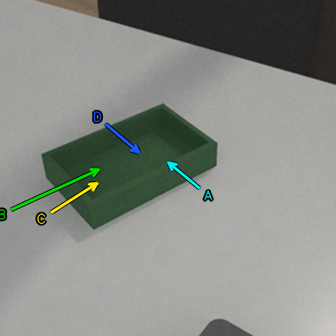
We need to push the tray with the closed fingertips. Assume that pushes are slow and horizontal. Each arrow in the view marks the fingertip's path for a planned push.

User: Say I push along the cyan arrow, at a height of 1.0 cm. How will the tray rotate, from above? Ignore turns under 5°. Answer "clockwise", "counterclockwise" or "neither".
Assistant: counterclockwise
